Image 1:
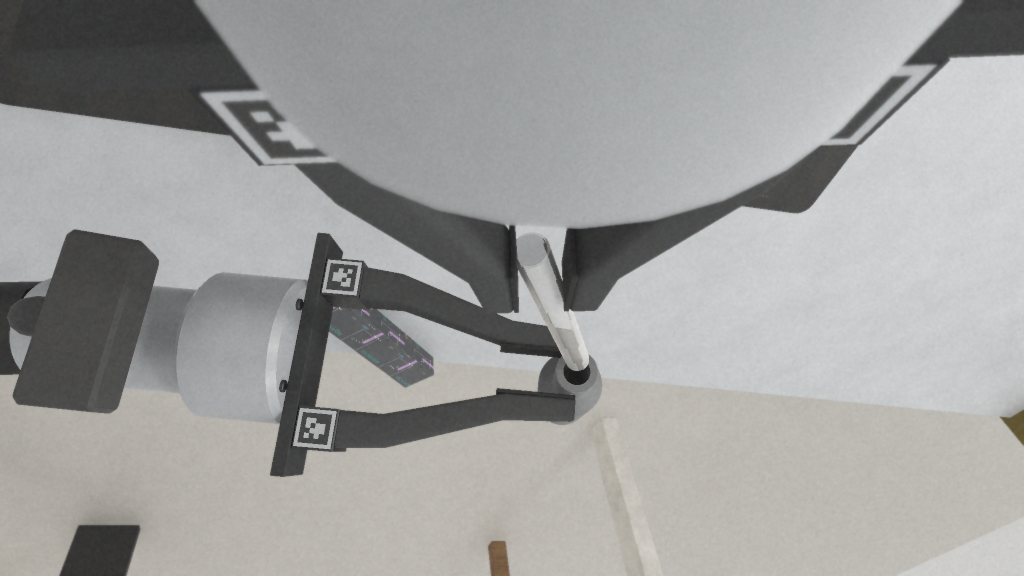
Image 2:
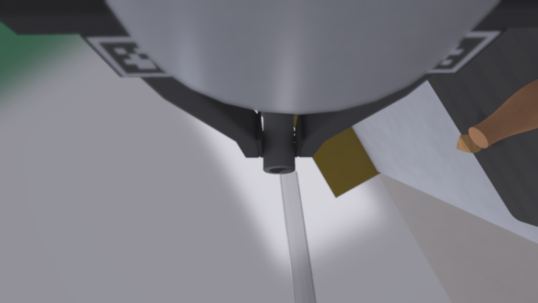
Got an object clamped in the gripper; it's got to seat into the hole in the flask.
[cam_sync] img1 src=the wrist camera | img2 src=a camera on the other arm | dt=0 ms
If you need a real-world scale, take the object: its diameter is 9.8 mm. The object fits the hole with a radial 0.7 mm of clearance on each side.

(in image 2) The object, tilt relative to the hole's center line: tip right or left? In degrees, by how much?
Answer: 5° left
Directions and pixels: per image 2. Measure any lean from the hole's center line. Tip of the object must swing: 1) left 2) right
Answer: 2
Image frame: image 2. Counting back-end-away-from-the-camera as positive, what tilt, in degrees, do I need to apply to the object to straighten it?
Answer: 11 degrees
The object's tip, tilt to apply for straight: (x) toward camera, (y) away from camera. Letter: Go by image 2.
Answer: x
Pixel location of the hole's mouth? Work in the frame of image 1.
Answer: (576, 371)
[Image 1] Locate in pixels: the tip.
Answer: (577, 359)
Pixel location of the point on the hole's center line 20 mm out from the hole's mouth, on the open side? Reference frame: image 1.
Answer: (580, 364)
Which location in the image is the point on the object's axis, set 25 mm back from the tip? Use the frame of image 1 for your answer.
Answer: (569, 342)
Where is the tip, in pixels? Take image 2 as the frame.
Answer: (288, 173)
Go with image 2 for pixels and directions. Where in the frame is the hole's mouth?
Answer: (279, 170)
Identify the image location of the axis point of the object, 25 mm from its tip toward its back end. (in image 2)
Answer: (294, 218)
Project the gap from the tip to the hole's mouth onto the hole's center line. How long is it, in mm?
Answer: 1.5 mm
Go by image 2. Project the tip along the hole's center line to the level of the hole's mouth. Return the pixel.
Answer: (288, 170)
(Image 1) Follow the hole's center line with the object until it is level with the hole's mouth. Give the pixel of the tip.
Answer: (577, 359)
